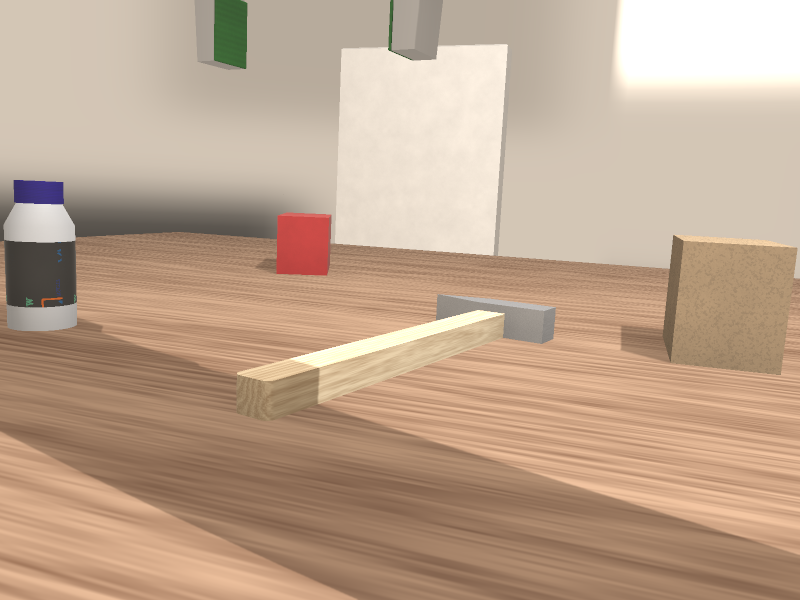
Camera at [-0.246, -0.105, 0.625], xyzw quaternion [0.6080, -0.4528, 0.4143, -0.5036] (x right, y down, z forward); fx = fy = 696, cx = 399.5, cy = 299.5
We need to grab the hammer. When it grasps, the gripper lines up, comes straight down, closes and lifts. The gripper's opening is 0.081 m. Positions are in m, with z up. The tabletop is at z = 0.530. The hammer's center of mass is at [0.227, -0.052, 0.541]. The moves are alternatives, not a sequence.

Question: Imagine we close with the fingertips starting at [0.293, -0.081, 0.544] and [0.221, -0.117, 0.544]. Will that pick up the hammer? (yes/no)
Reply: no

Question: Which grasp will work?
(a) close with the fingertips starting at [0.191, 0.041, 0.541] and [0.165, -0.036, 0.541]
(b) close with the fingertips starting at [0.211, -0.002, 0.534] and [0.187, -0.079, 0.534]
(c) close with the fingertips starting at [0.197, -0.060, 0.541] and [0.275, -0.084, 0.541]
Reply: (b)
